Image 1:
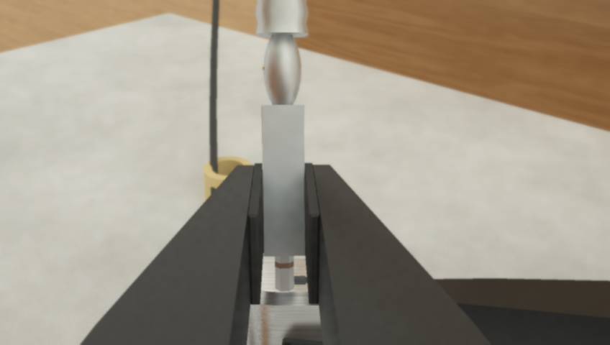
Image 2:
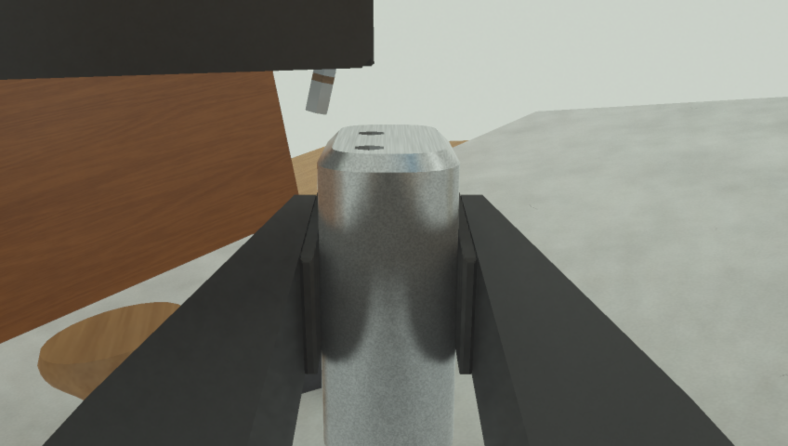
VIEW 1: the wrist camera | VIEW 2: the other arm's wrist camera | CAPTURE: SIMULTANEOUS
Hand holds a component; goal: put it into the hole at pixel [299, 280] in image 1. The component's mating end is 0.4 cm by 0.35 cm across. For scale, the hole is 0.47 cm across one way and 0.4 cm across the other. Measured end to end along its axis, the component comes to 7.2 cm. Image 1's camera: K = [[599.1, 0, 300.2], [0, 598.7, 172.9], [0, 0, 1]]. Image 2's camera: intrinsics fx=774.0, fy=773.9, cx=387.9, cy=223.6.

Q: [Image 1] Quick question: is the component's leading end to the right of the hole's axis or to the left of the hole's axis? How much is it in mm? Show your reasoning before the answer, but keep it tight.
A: Tip at (284, 288), hole at (299, 280)
Gap along the axis ≈ 3.0 mm
Pushed straight in, it lands at (284, 300)
Its miss has a component of 15.1 px to the left
Scale that way ≈ 4.51 px/mm
Offset = 15.1 / 4.51 = 3.3 mm
=> left, 3.3 mm
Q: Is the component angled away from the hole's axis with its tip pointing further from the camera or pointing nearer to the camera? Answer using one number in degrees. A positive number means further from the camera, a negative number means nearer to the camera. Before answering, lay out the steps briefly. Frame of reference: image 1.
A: If it were straight, the component would be seen about 60° from end-on
It's seen about 73° from end-on
Its back end leans 73 - 60 = 13° further from the camera, so its tip points nearer to the camera
=> -13
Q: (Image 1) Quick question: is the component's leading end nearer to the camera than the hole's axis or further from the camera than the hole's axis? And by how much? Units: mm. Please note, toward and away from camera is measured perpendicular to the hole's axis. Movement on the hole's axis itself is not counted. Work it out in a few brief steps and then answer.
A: Image 1: tip at (284, 288), hole at (299, 280)
Image 2: tip at (316, 112), hole at (371, 133)
Let g be the gap along the axis, d the offset away from image 1's camera, and s the offset to the right in image 1
s ≈ -3.3 mm
In image 1 it looks -1.8 mm out along the axis: 0.87 g + 0.49 d + 0.01 s = -1.8
In image 2 it looks -8.8 mm across the axis (right is positive): 1.0 d - 0.02 s = -8.8
Solving: g = 3.0 mm, d = -8.9 mm
=> nearer, 8.9 mm
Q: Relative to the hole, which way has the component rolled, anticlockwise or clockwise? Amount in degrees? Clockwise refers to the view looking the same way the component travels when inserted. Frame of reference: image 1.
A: anticlockwise, 2°
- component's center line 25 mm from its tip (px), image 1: (283, 172)
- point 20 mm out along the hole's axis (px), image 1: (299, 199)
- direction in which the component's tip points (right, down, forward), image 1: [0.01, 0.99, 0.11]
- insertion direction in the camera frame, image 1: [0.00, 0.94, 0.33]
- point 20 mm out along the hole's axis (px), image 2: (370, 0)
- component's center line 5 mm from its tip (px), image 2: (322, 81)
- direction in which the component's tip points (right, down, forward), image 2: [-0.23, 0.95, 0.23]
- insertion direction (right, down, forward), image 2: [0.00, 0.97, 0.25]
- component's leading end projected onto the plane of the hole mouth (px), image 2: (316, 130)
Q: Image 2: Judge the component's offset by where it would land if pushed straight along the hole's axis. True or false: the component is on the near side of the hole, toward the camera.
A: False
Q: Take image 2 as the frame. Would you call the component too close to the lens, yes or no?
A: No
